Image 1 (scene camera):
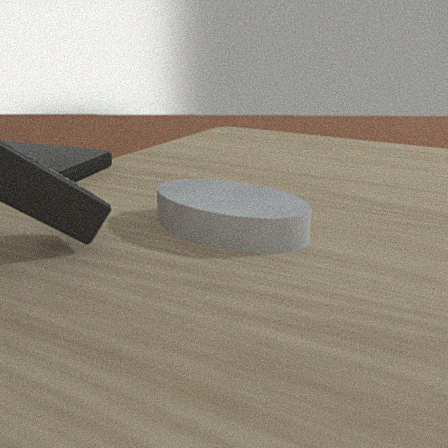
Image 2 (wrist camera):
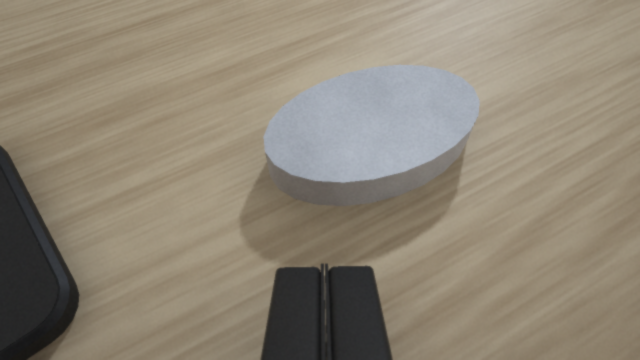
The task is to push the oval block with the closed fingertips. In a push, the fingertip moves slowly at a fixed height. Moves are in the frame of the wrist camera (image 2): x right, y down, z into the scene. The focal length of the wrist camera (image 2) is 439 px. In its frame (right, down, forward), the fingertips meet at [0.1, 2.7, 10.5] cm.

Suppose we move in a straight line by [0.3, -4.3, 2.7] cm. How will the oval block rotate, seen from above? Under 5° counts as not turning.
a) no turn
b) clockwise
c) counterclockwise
b

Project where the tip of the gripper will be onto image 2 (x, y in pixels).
[334, 126]

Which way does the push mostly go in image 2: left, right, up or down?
up
